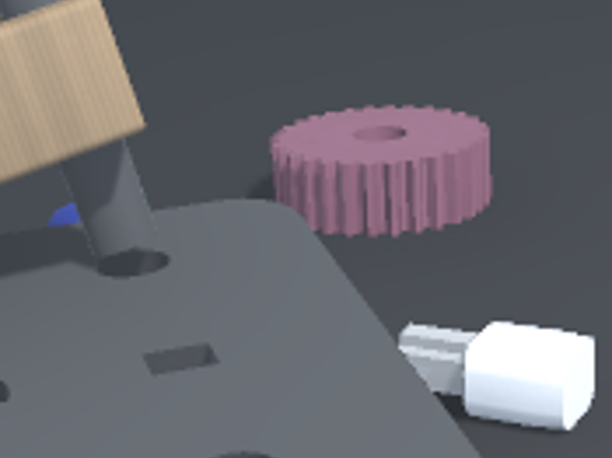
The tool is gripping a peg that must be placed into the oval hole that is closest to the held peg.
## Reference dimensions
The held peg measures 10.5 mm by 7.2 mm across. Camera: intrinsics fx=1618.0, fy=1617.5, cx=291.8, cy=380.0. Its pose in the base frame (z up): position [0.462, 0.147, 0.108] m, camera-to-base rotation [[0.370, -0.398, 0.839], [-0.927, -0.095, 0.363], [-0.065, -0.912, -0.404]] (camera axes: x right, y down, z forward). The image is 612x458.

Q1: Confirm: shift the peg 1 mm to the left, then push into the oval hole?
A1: No. That move goes the wrong way. Tilt the peg's back end 15° to the right and 13° nearer to the camera, pivoting on its tip. Move the peg 1 mm to the right. Then guide it straight in.
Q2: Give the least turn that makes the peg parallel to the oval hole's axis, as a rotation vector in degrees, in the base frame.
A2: [20, -4, 2]
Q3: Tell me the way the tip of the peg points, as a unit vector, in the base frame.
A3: [0.04, -0.25, -0.97]
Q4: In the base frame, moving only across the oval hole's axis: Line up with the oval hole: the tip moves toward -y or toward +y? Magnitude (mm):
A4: 1 mm -y
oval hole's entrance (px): x=132, y=263
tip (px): x=126, y=244
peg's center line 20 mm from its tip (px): x=80, y=121
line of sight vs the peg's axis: 77°
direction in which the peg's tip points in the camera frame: [0.31, 0.89, 0.33]
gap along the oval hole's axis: 3 mm
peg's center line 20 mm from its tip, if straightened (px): x=115, y=122
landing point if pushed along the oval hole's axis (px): x=127, y=263
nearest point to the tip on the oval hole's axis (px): x=130, y=245
